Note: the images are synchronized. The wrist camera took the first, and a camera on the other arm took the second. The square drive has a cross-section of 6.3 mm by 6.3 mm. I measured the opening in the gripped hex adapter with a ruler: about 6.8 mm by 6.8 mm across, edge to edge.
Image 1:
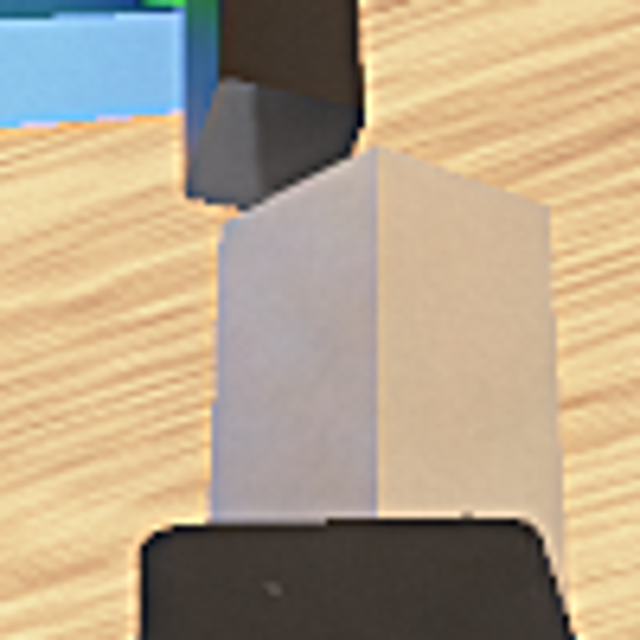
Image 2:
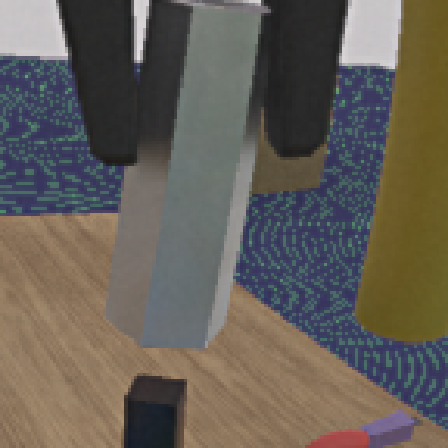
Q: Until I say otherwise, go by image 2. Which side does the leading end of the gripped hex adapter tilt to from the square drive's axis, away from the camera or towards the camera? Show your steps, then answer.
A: Leading end at x=164, y=323
30 mm back along its center line: x=202, y=94
If it were straight, that would be at x=174, y=90
The difference has a component of 1.3 px towards the camera
At about 1.66 px/mm, that's 1.3 / 1.66 = 0.8 mm
Its back end leans asin(0.8 / 30) = 2° that way, so its leading end points away from the camera
So: Away
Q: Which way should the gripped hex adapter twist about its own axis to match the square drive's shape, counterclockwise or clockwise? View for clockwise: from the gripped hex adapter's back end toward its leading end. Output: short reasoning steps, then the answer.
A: Across its leading end, its midline runs from x=116, y=308 to x=214, y=337
Matched to the square drive, that would run from x=113, y=311 to x=216, y=334
So it's rolled about 10° clockwise
So: Counterclockwise
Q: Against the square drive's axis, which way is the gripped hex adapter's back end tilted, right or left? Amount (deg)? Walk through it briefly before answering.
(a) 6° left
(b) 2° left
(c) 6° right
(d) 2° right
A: Leading end at x=164, y=323
30 mm back along its center line: x=202, y=94
If it were straight, that would be at x=174, y=90
The difference has a component of 27.8 px right
At about 8.75 px/mm, that's 27.8 / 8.75 = 3.2 mm
Its back end leans asin(3.2 / 30) = 6° that way, so its leading end points left
So: c
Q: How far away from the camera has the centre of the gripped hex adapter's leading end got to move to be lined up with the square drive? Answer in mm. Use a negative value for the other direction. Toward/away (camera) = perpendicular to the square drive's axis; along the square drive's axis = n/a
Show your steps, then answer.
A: Image 2: leading end at x=164, y=323, square drive at x=156, y=389
Image 1: leading end at x=390, y=277, square drive at x=273, y=154
Let g be the gap along the axis, d the offset away from image 2's camera, and s the offset to the right in image 2
s ≈ 0.6 mm
In image 2 it looks 8.5 mm out along the axis: 0.85 g + 0.53 d = 8.5
In image 1 it looks 4.5 mm across the axis (right is positive): 1.0 d - 0.09 s = 4.5
Solving: g = 7.2 mm, d = 4.6 mm
So: -4.6
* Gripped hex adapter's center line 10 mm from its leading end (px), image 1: x=391, y=461
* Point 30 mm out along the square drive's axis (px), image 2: x=166, y=160
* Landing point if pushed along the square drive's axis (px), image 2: x=162, y=371
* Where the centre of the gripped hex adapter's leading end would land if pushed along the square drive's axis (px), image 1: x=383, y=170
